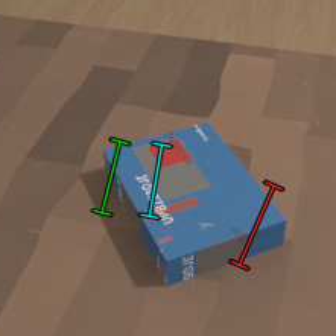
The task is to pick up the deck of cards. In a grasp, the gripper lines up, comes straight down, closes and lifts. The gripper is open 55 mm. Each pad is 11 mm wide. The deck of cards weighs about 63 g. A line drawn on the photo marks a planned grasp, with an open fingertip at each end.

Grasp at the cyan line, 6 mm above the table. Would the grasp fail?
Yes.
